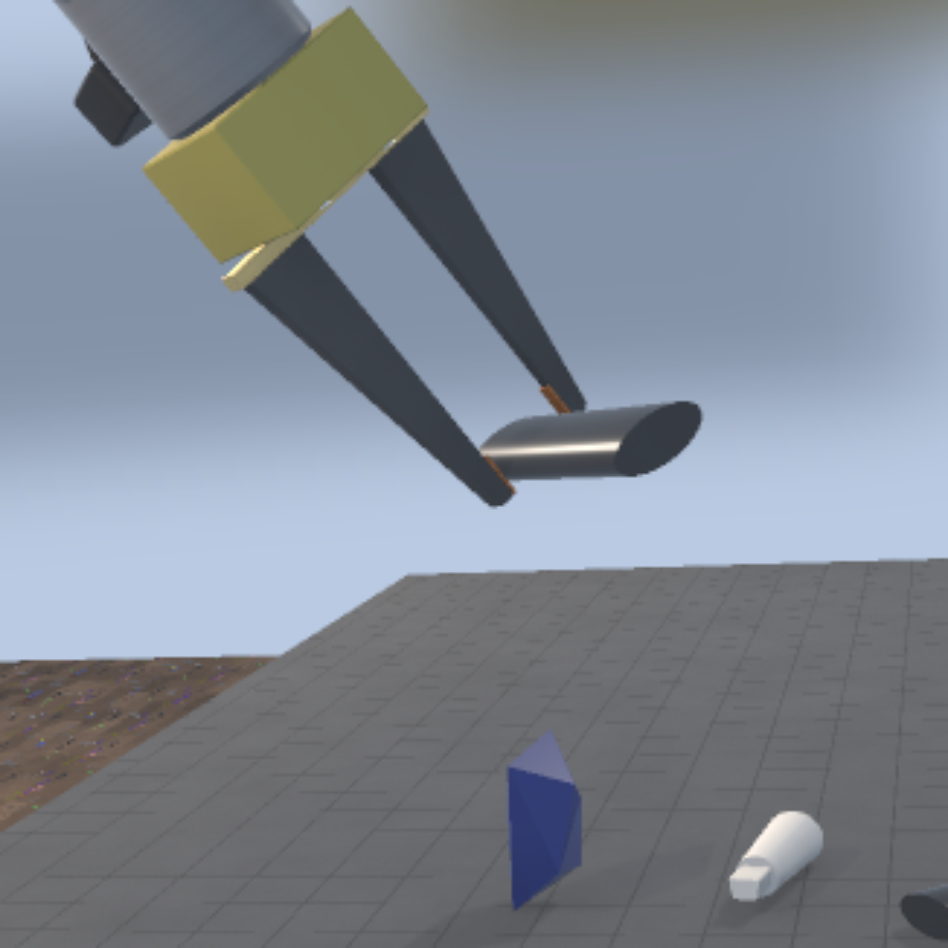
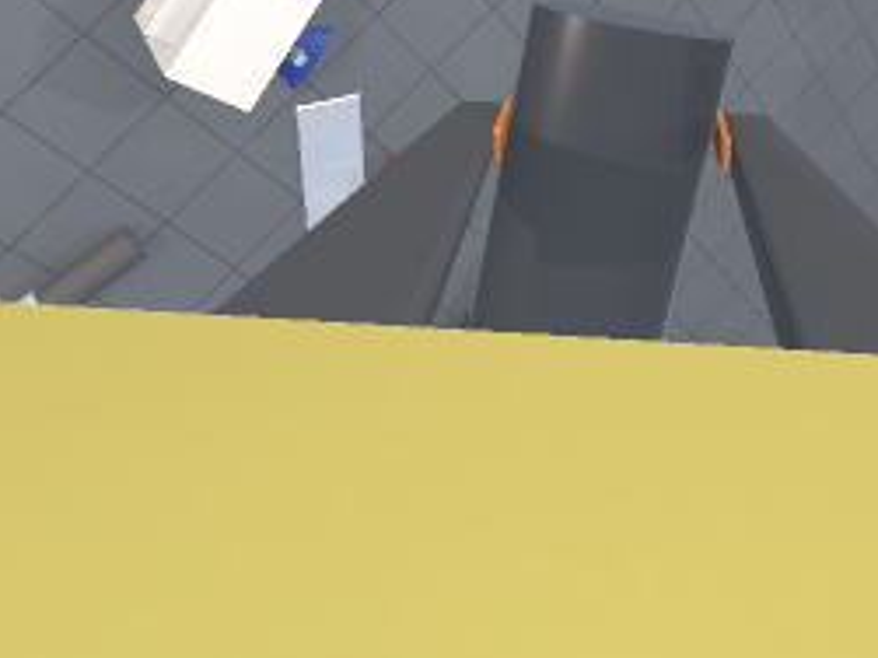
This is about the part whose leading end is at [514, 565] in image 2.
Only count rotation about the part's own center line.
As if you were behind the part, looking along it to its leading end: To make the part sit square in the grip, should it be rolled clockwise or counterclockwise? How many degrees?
Clockwise, 11°
